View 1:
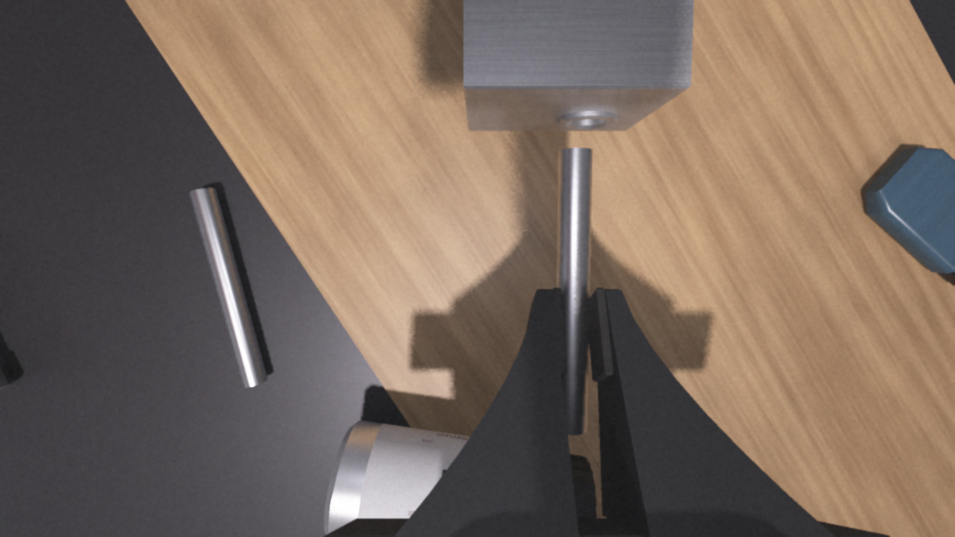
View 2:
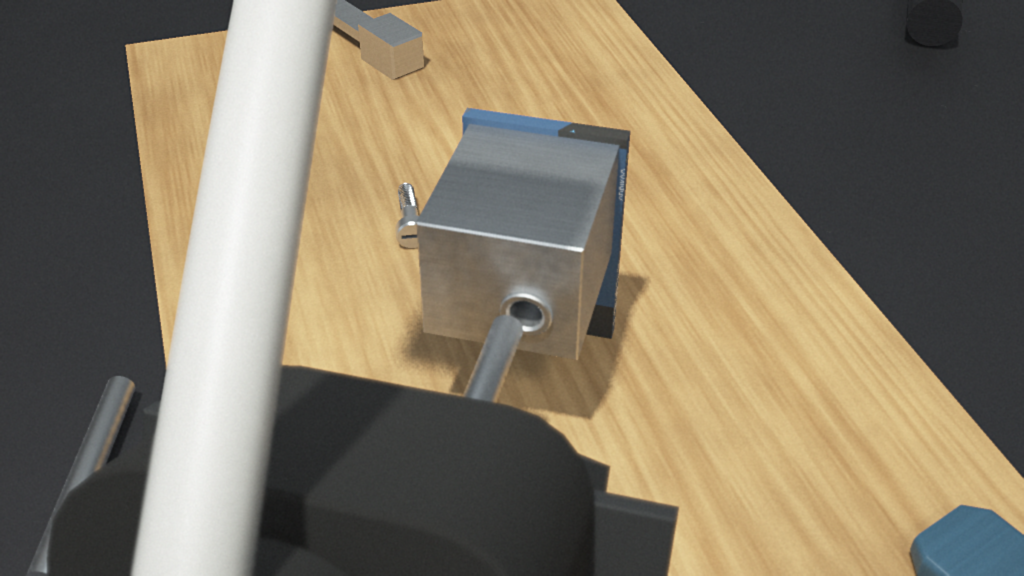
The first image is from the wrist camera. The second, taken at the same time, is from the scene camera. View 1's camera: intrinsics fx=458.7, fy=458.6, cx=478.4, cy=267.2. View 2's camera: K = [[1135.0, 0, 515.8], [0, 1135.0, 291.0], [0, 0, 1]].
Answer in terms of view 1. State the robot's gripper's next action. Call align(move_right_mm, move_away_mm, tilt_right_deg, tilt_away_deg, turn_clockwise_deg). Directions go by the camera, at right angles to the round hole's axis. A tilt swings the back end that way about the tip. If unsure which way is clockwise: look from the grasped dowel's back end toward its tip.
align(2.6, 1.6, 0, 0, 0)
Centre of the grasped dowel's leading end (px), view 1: (575, 150)
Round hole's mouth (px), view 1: (587, 124)
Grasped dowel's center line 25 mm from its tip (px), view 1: (573, 256)
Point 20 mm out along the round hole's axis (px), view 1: (585, 209)
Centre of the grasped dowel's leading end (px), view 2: (507, 327)
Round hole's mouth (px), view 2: (525, 315)
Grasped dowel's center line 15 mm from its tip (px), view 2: (492, 367)
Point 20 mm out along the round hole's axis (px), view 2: (505, 369)
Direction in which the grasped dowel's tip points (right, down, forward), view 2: [0.25, -0.63, 0.74]
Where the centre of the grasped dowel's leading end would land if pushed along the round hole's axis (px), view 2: (514, 311)
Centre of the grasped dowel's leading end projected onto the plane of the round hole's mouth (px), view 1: (575, 123)
